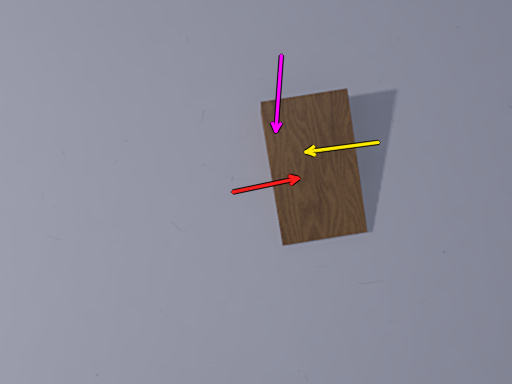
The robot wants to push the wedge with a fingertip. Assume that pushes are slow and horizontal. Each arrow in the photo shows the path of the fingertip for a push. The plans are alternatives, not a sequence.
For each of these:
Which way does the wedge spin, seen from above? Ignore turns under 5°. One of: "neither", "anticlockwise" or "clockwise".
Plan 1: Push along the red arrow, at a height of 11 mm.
anticlockwise
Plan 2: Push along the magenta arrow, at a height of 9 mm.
anticlockwise
